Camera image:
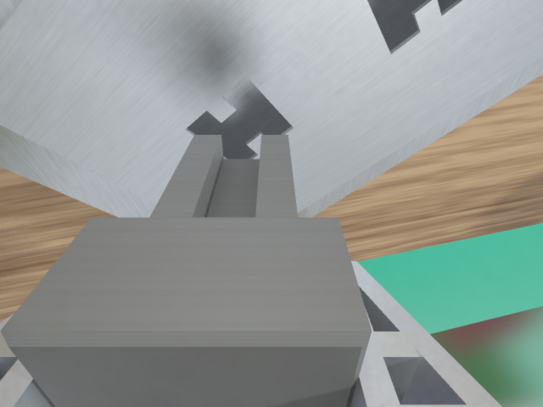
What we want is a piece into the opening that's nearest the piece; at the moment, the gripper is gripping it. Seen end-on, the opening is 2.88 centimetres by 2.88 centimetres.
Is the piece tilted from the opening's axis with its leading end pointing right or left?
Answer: Right
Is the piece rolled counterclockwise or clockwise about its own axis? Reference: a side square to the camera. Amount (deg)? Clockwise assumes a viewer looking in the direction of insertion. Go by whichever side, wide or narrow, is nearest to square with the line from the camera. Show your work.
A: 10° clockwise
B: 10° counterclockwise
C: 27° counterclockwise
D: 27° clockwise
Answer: Across its leading end, its midline runs from [205, 173] to [282, 173]
Square to the camera, that would run from [204, 167] to [281, 180]
So it's rolled about 10° counterclockwise
=> B
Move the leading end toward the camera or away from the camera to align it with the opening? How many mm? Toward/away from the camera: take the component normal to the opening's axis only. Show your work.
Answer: Leading end at [243, 173], opening at [241, 128]
Gap along the axis ≈ 30.5 mm
Pushed straight in, it lands at [230, 115]
Its miss has a component of 15.0 px toward the camera
Scale that way ≈ 2.34 px/mm
Offset = 15.0 / 2.34 = 6.4 mm
=> Away, 6.4 mm
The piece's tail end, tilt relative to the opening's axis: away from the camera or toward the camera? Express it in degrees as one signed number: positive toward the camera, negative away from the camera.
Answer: 17
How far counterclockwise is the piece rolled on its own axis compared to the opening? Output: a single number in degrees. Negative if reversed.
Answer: -39
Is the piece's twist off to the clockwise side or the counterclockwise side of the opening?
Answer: clockwise
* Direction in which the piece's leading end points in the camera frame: [0.00, -0.55, 0.83]
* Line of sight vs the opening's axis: 36°
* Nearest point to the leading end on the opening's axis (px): [257, 186]
